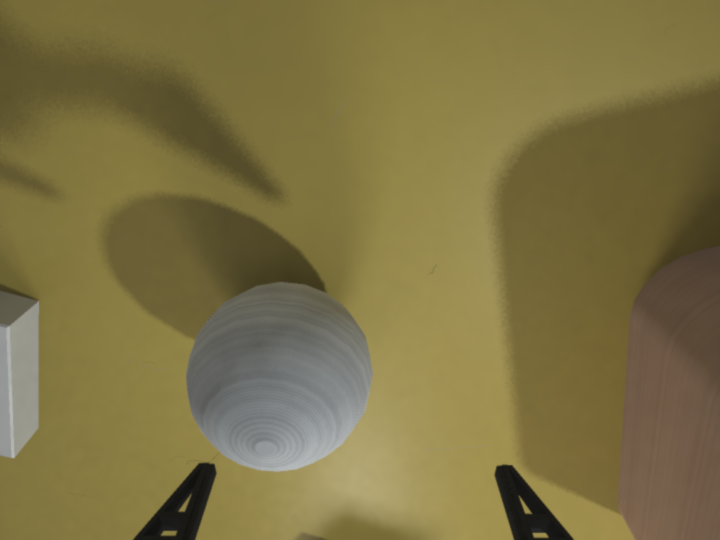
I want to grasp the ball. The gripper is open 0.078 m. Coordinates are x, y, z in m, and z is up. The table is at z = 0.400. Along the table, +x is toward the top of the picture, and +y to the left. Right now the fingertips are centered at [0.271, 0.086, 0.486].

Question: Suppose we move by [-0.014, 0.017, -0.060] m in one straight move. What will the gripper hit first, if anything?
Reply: The ball
